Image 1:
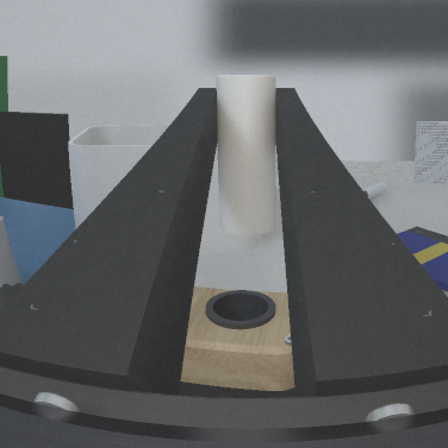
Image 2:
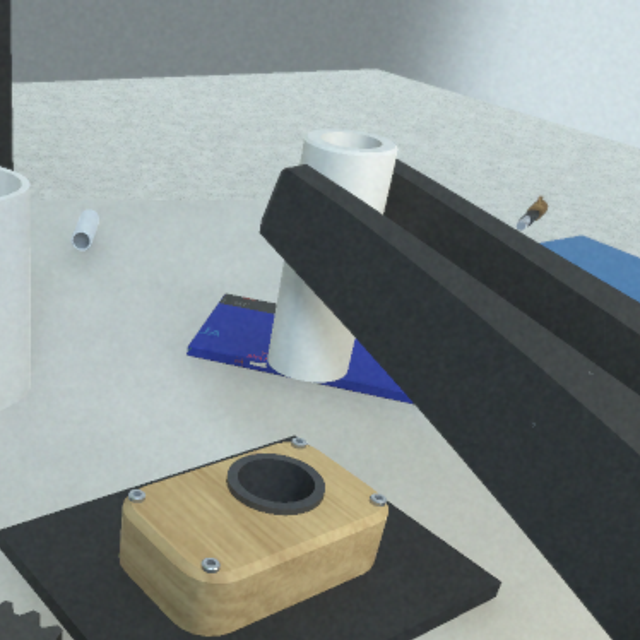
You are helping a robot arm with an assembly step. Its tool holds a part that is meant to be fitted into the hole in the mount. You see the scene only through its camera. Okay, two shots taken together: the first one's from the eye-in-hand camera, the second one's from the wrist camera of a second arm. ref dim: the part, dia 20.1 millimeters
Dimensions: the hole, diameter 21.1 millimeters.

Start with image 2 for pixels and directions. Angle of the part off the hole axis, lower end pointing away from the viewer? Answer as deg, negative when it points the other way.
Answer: 0.1

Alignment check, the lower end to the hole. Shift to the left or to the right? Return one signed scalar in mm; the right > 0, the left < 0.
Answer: -2

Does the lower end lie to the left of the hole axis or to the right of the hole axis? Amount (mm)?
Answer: right, 2 mm

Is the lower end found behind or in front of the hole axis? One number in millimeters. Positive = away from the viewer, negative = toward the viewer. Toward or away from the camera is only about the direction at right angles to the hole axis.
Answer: 3

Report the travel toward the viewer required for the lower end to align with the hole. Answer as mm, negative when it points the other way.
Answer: 3
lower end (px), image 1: (248, 224)
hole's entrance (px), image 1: (240, 306)
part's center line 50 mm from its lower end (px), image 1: (246, 84)
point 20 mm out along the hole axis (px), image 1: (239, 260)
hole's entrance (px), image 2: (276, 479)
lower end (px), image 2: (307, 363)
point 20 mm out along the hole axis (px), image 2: (288, 416)
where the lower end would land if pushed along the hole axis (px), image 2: (285, 475)
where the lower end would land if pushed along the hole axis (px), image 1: (249, 306)

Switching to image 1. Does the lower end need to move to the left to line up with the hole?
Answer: yes

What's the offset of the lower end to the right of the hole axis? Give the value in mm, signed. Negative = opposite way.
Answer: 3
